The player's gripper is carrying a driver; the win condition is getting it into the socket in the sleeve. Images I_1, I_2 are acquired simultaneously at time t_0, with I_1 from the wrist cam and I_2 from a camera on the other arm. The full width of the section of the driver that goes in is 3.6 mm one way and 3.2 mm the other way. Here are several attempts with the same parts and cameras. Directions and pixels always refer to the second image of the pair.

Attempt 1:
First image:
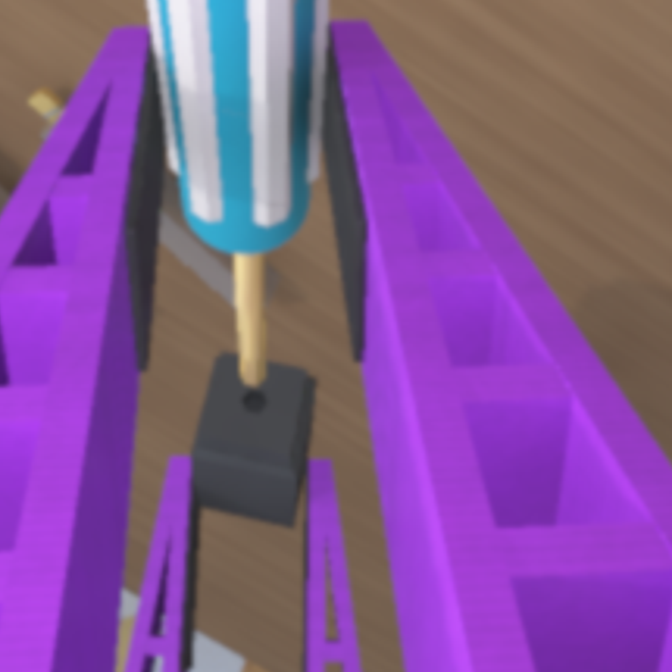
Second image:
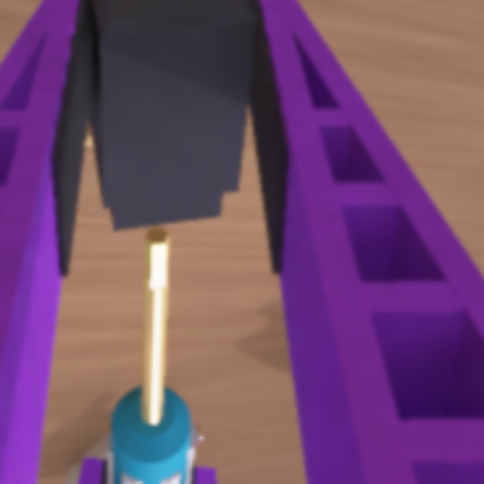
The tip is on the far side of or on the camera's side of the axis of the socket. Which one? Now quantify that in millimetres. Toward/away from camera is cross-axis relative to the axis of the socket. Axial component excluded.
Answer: 0 mm
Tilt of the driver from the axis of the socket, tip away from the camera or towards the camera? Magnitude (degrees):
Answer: 0 degrees
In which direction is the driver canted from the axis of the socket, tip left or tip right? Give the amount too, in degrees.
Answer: 0 degrees

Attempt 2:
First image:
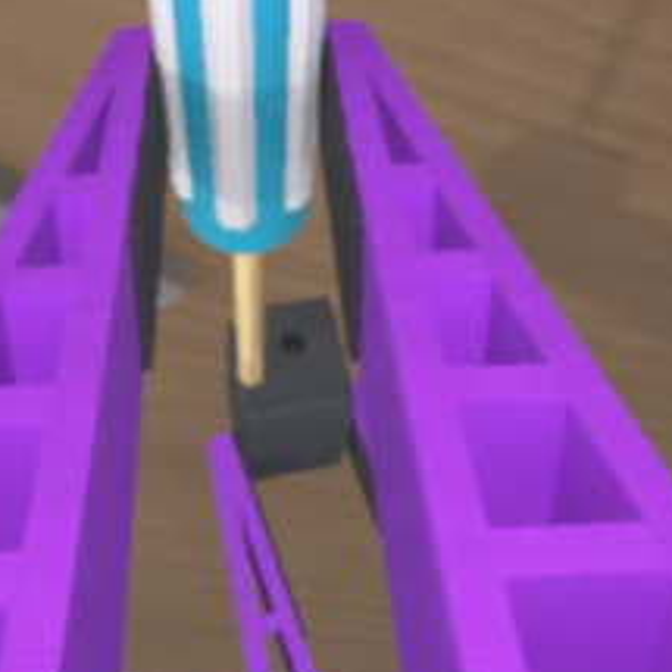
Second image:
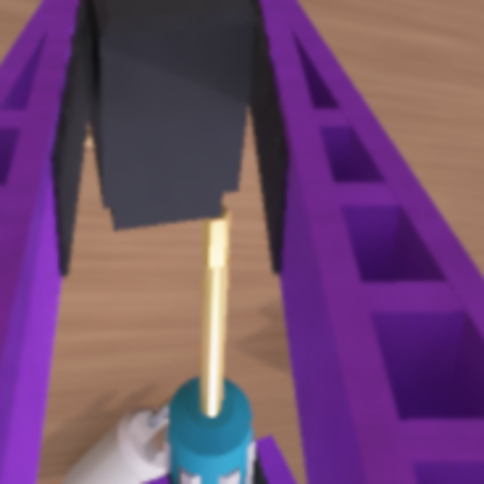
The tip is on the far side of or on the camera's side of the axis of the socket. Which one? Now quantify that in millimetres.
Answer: camera's side, 2 mm
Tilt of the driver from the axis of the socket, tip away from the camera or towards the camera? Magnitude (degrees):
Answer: 0 degrees
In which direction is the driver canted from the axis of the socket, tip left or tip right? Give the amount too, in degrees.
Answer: left, 2 degrees

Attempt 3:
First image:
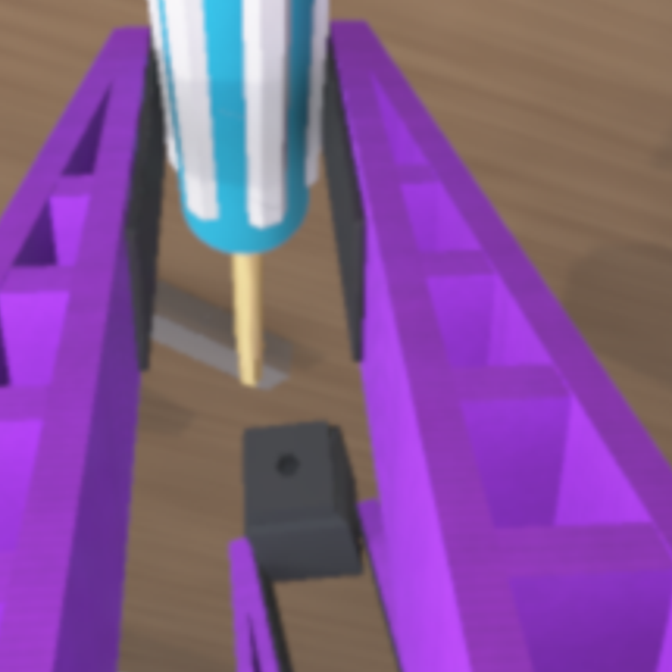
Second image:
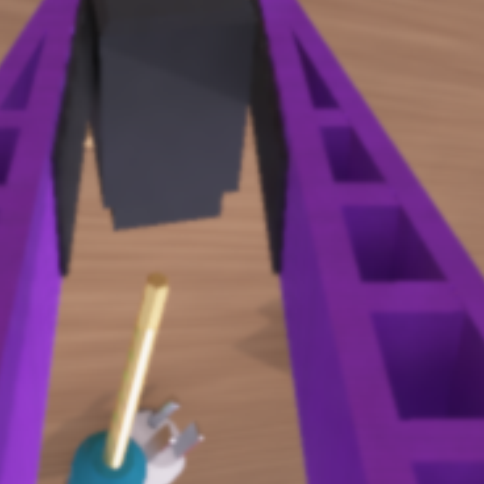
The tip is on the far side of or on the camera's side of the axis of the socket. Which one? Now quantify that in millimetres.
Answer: far side, 4 mm
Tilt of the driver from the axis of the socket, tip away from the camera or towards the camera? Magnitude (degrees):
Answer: away, 5 degrees
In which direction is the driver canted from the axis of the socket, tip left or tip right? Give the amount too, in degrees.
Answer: right, 8 degrees

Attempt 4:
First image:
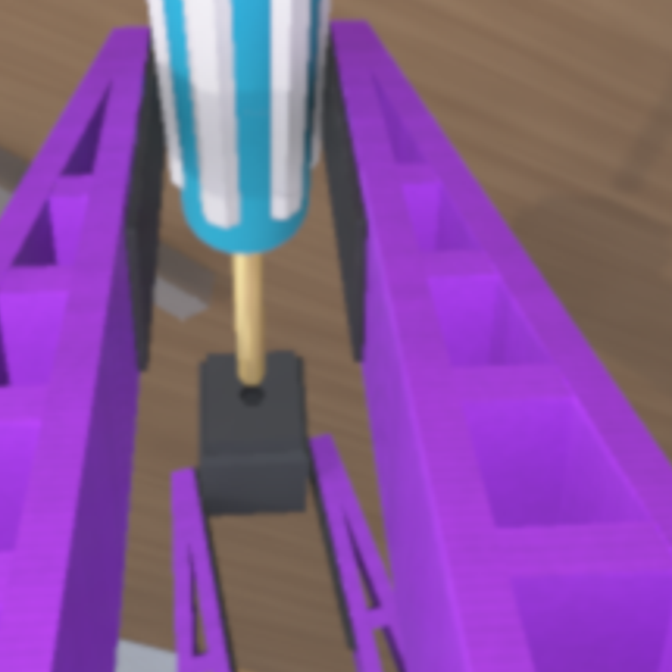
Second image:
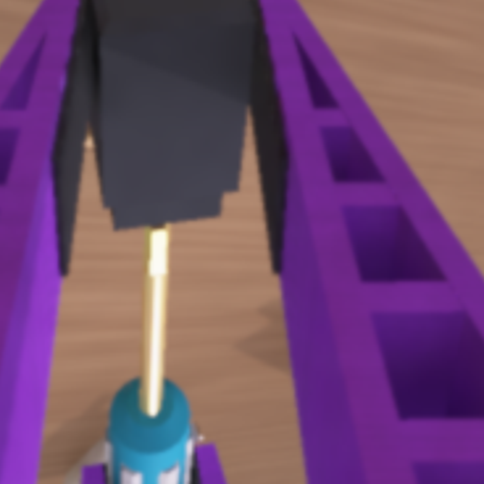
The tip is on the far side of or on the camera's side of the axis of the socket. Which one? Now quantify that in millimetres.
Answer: 0 mm
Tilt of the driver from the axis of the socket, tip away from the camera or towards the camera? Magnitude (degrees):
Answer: 0 degrees
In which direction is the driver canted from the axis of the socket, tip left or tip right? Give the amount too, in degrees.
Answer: 0 degrees

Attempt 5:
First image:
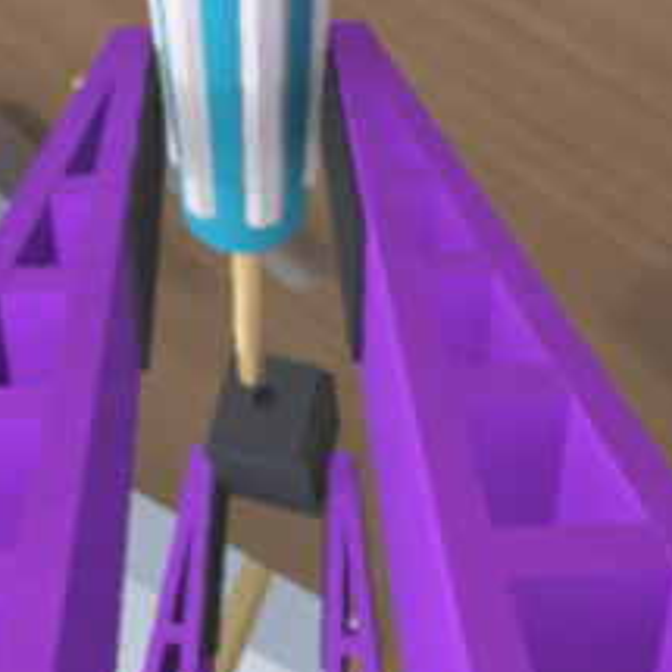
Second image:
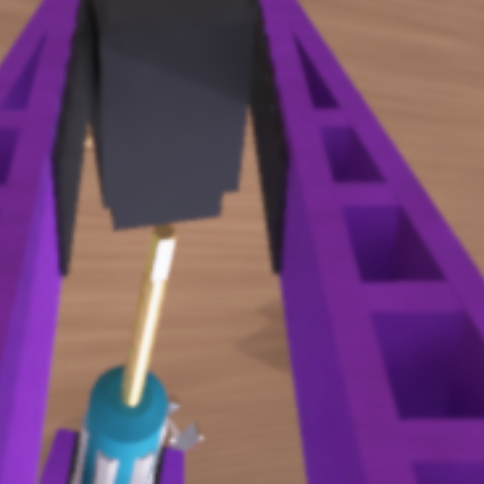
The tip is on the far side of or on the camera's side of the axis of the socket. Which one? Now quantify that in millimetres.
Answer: 0 mm
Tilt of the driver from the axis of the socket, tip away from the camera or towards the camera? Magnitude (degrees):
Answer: towards, 3 degrees
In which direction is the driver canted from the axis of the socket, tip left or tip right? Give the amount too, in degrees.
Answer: right, 5 degrees

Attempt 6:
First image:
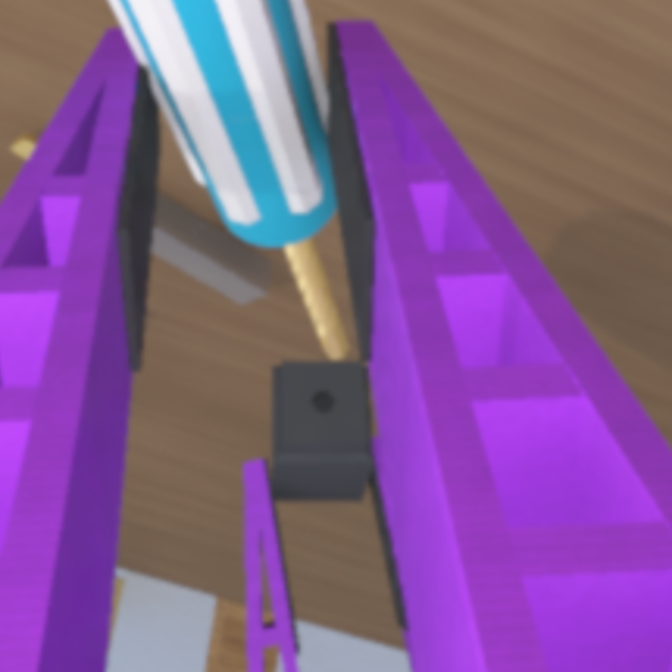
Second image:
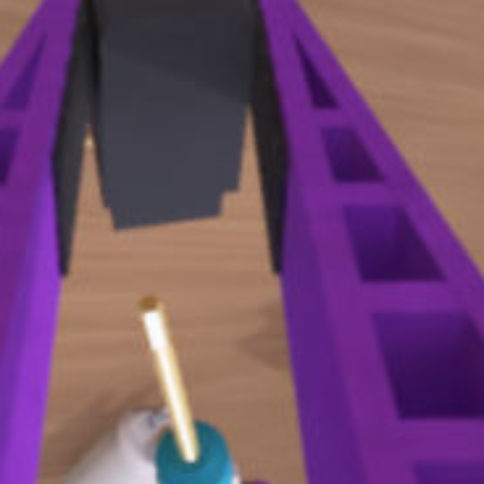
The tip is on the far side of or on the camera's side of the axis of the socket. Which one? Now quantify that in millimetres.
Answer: camera's side, 1 mm
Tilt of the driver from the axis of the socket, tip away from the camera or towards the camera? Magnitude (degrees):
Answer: towards, 2 degrees
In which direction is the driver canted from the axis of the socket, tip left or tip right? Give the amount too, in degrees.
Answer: left, 10 degrees
